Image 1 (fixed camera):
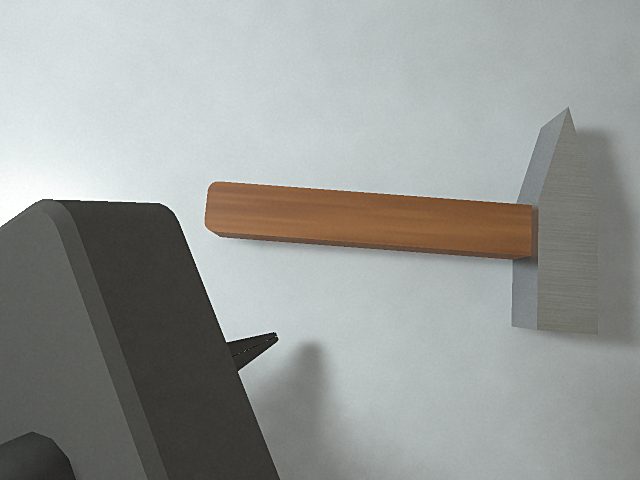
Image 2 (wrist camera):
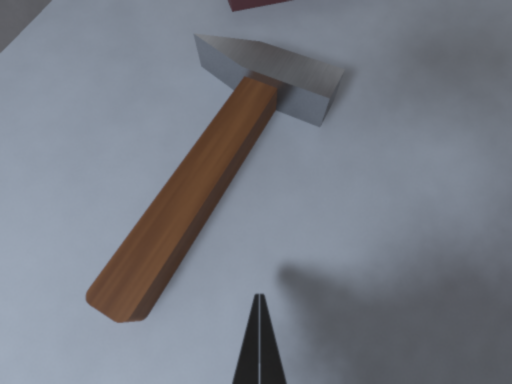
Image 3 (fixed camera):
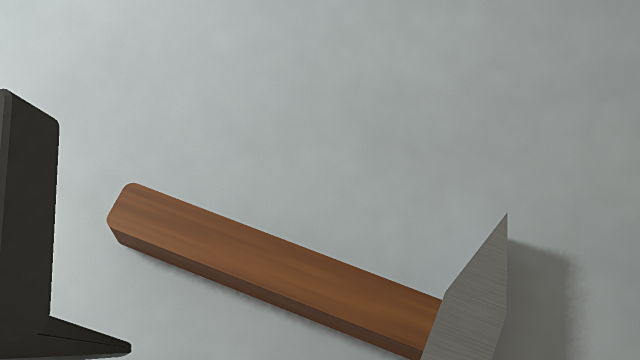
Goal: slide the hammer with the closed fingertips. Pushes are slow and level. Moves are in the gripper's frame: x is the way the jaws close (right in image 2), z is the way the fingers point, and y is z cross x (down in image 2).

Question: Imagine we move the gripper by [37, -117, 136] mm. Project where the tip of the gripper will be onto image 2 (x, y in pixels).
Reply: [309, 40]

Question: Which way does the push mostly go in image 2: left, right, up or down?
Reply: up

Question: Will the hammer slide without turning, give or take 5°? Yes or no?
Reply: No

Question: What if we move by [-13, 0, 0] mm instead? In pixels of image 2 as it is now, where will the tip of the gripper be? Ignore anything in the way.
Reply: [232, 297]
